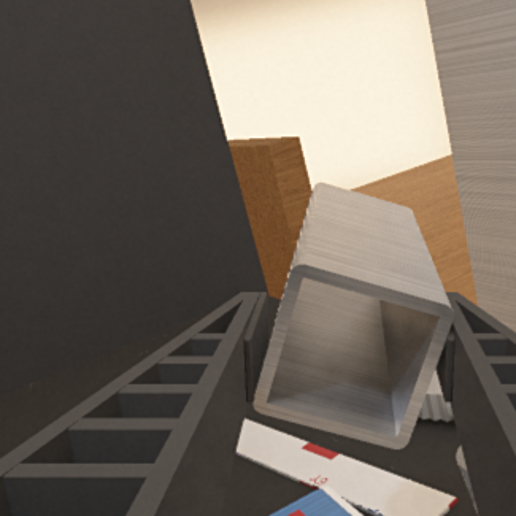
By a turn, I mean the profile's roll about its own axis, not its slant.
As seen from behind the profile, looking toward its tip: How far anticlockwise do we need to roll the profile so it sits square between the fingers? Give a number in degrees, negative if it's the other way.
17
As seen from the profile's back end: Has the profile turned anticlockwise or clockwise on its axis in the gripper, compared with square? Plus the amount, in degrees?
clockwise, 17 deg
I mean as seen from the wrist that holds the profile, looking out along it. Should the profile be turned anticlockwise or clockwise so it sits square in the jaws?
anticlockwise
